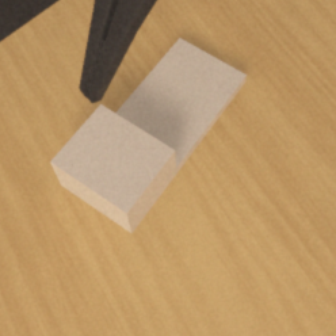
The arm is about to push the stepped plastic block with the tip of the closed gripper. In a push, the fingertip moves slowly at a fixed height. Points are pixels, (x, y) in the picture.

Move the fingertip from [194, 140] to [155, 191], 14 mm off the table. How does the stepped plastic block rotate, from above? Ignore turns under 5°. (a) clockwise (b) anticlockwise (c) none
a

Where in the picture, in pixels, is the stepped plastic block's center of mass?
[137, 146]
